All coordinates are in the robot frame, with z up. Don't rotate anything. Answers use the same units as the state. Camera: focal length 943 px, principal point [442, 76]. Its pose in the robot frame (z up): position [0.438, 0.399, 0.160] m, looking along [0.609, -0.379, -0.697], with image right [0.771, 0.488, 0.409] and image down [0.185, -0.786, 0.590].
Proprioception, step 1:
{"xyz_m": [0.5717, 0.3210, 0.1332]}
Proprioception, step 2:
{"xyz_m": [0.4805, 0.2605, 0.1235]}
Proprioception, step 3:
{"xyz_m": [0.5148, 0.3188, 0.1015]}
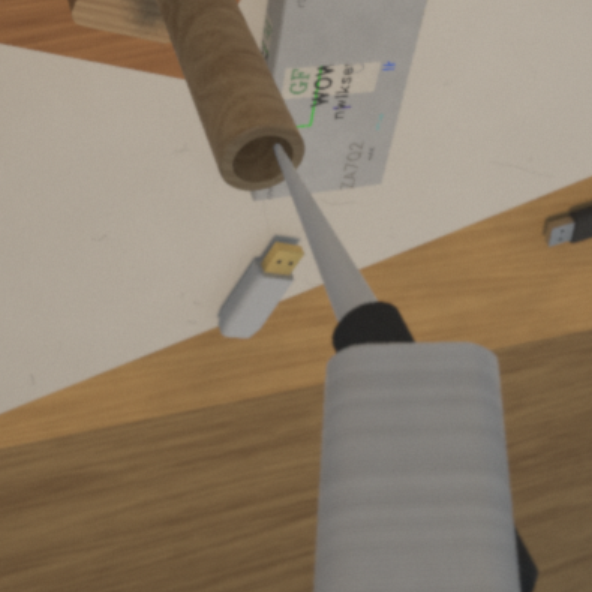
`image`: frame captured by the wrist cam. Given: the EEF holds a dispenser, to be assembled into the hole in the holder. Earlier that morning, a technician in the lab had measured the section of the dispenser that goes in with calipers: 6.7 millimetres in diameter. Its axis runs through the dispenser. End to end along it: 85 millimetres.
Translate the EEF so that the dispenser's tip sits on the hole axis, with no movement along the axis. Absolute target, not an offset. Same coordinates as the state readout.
[0.5137, 0.3155, 0.1015]

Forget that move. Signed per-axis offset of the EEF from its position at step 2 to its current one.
[0.0343, 0.0583, -0.0220]
